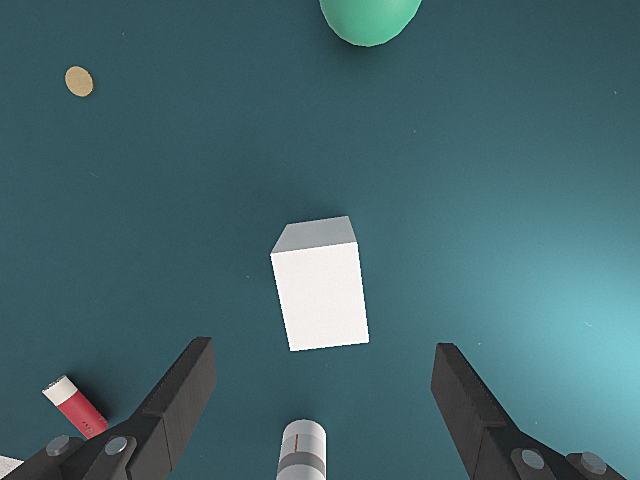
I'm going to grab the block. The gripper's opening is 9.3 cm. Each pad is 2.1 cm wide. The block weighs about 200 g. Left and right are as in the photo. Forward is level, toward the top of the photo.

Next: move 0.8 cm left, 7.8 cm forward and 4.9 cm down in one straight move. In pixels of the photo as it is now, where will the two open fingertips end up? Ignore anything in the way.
(218, 168) and (399, 170)

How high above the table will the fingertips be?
7.3 cm

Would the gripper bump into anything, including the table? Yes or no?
No
